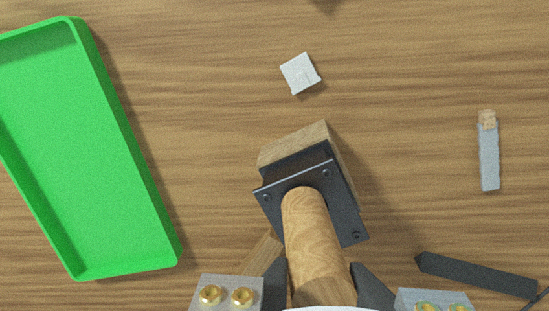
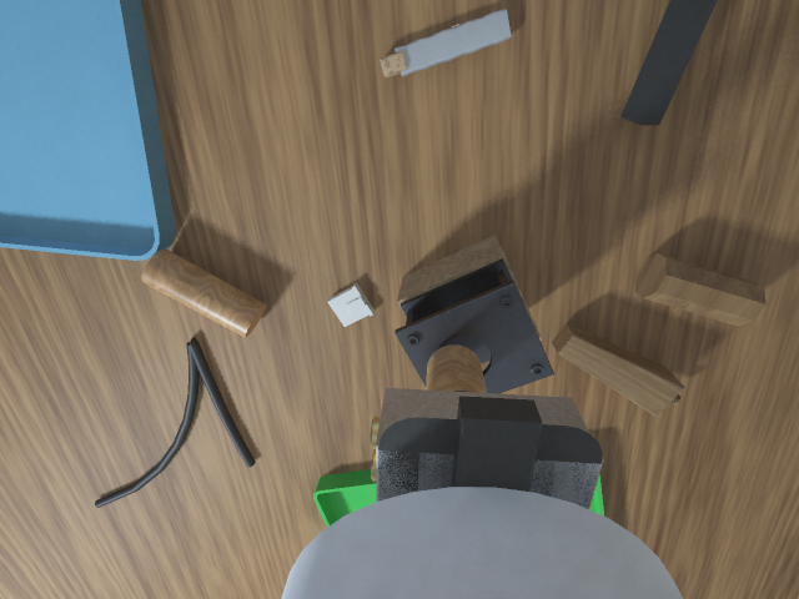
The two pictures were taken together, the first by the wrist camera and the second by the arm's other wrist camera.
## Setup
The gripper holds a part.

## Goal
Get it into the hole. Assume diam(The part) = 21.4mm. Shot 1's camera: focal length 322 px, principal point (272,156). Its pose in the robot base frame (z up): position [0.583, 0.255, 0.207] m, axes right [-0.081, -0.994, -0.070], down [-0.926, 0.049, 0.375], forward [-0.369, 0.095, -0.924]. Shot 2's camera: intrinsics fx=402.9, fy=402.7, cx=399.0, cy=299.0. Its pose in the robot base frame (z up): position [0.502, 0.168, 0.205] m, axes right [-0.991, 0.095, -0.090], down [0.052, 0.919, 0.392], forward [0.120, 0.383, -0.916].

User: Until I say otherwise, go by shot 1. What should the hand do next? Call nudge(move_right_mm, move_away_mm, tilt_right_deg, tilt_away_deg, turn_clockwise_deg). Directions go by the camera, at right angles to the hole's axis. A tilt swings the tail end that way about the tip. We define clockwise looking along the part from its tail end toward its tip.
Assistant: nudge(2.0, 4.3, -6, 0, 0)

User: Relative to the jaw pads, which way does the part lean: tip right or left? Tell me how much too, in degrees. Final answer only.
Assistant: Left, 6°
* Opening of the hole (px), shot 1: (306,209)
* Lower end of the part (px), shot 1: (302,205)
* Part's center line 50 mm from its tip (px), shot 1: (319,279)
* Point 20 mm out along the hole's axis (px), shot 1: (308,232)
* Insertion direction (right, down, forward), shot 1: [0.07, -0.38, 0.92]
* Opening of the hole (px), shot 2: (464,360)
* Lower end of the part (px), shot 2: (454,369)
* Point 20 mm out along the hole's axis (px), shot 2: (467,389)
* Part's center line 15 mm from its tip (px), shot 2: (455,388)
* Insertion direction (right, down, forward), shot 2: [0.09, -0.39, 0.92]
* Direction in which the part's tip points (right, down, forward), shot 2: [0.09, -0.30, 0.95]
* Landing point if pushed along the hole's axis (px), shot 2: (453,364)
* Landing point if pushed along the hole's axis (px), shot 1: (302,202)

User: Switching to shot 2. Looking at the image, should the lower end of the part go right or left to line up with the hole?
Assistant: Right

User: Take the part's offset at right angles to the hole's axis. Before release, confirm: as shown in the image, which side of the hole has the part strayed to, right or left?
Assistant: Left

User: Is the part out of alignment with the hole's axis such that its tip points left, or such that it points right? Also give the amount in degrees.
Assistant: Left, 1°
